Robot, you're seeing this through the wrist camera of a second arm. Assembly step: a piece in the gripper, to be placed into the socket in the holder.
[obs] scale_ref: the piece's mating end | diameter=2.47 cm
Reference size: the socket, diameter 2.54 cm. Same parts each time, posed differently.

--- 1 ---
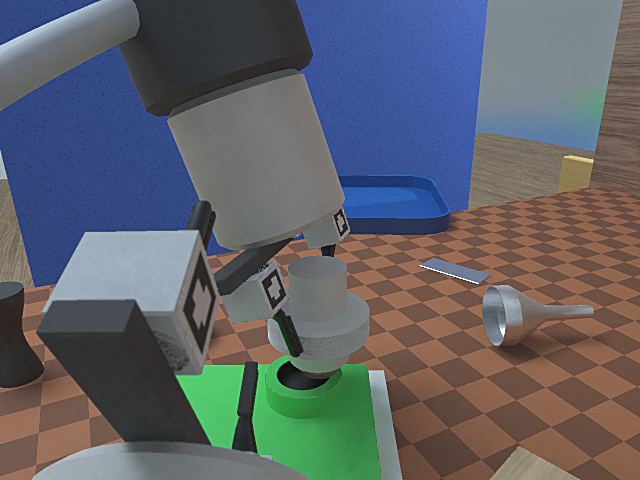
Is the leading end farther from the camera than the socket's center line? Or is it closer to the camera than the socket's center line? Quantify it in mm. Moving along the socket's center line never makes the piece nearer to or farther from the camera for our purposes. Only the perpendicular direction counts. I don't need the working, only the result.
Farther, 3.8 mm
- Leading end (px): x=319, y=367
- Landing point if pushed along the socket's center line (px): x=319, y=367
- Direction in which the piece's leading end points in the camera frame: [0.01, 0.93, 0.36]

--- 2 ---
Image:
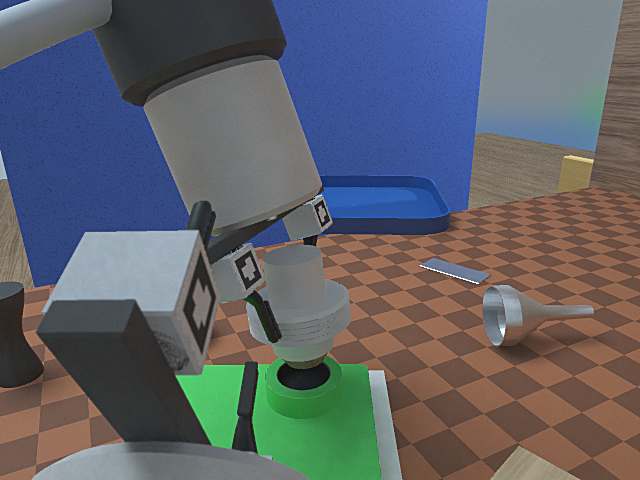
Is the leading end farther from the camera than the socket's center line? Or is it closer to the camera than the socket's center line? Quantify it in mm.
Farther, 3.9 mm
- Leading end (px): x=305, y=358
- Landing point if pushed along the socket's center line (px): x=305, y=368
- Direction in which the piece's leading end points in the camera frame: [0.10, 0.94, 0.31]

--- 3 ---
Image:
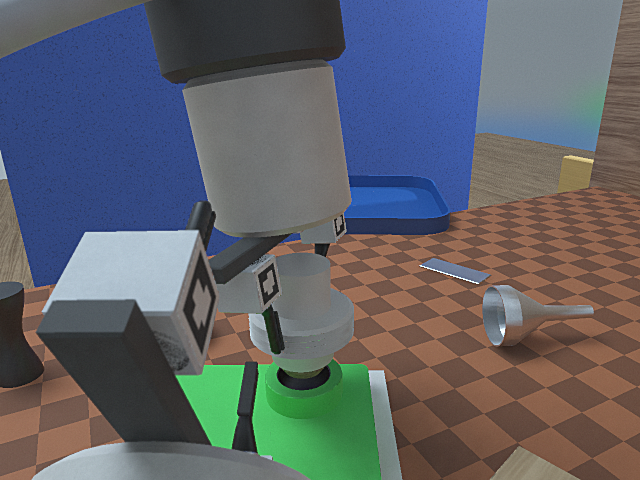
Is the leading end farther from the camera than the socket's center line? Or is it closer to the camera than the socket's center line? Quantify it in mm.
0.0 mm
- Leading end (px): x=303, y=366
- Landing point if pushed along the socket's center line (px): x=303, y=373
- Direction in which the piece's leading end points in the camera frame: [0.01, 0.93, 0.36]

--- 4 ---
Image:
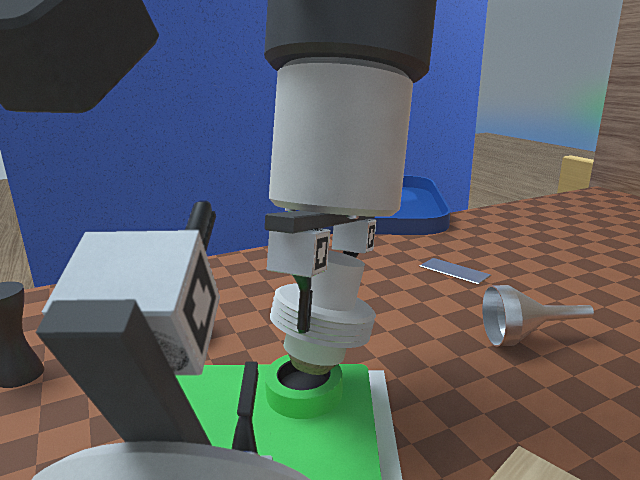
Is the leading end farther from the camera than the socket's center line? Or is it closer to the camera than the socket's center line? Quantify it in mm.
Closer, 1.5 mm
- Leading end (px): x=310, y=365
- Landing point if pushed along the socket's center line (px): x=310, y=374
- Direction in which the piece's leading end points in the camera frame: [-0.23, 0.96, 0.18]

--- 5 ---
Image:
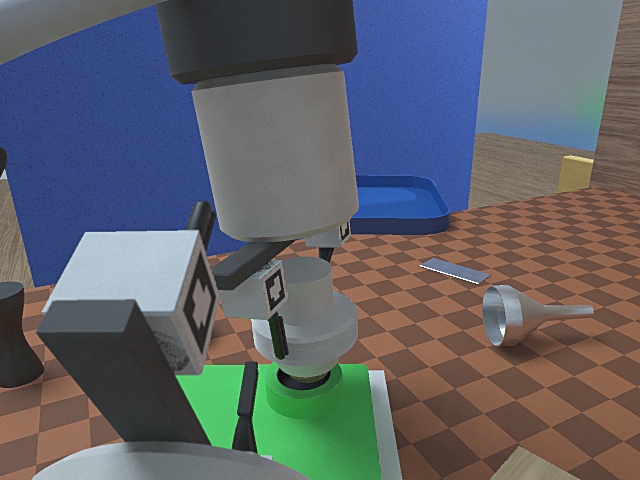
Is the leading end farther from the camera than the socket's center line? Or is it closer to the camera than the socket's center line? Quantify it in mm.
Closer, 1.1 mm
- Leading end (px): x=309, y=370
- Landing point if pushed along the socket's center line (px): x=309, y=374
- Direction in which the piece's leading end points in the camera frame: [0.05, 0.92, 0.39]

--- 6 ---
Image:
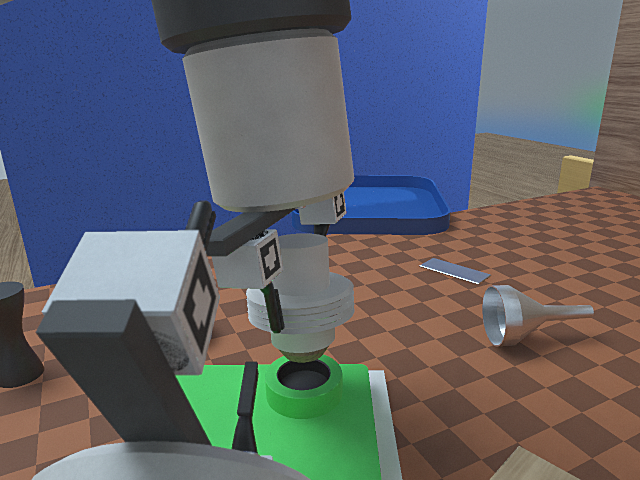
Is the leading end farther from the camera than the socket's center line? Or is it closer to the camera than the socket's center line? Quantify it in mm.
Closer, 4.0 mm
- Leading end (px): x=304, y=352
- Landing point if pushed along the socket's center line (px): x=305, y=378
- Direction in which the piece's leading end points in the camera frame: [0.04, 0.97, 0.25]

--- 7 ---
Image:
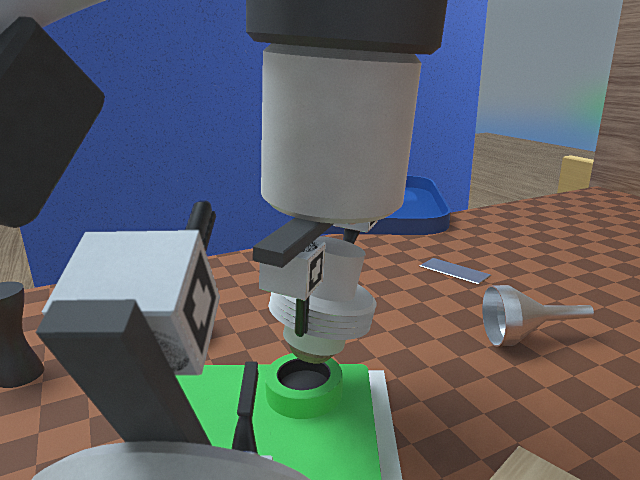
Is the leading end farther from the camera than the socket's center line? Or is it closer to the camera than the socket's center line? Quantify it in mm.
Closer, 0.5 mm
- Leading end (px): x=310, y=352
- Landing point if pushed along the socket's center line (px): x=310, y=373
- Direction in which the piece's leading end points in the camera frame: [-0.23, 0.94, 0.26]

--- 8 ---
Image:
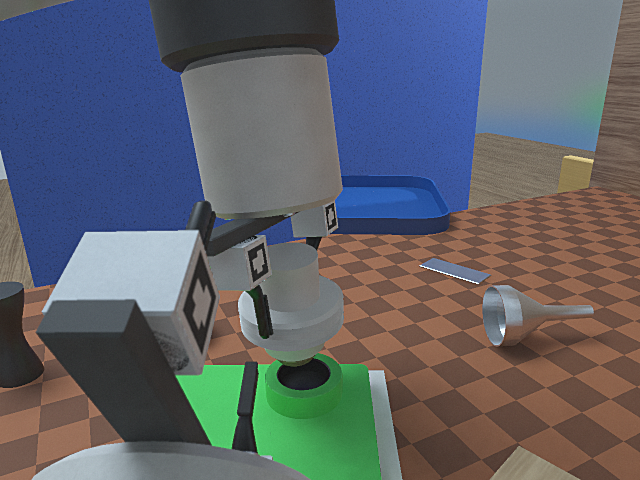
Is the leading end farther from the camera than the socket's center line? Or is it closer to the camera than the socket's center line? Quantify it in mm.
Farther, 5.2 mm
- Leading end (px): x=295, y=353
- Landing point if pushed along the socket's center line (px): x=296, y=367
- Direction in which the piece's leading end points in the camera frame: [0.03, 0.90, 0.44]
